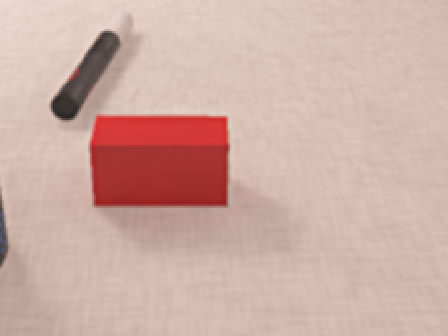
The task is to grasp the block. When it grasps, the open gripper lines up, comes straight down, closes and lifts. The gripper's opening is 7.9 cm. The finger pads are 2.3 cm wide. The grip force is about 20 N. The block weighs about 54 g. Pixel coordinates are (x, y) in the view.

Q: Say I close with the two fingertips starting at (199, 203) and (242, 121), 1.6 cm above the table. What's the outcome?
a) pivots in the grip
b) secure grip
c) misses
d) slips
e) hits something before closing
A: b
